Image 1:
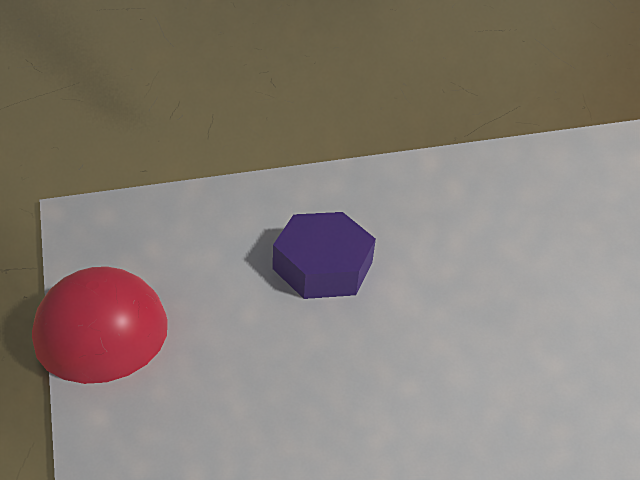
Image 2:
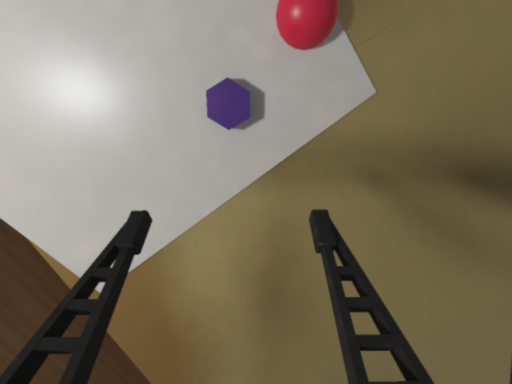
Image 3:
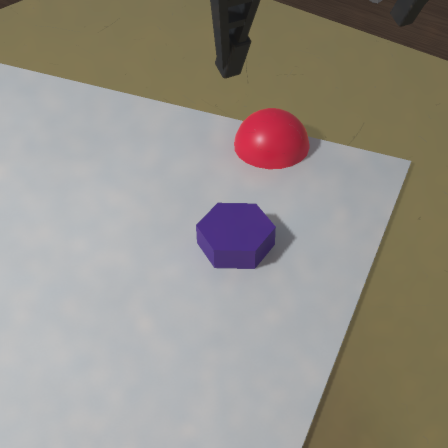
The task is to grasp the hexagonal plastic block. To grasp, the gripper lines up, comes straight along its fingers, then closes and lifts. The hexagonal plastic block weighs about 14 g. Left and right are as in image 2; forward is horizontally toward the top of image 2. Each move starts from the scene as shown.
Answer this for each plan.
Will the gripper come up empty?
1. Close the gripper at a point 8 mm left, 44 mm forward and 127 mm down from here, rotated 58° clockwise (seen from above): No
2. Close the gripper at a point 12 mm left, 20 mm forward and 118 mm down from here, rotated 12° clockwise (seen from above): Yes
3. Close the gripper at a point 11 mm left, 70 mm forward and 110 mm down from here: Yes
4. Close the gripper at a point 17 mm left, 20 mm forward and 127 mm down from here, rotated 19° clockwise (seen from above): Yes
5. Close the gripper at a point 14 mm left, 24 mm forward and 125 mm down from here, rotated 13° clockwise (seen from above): Yes
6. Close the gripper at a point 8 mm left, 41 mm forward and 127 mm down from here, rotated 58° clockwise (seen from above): No
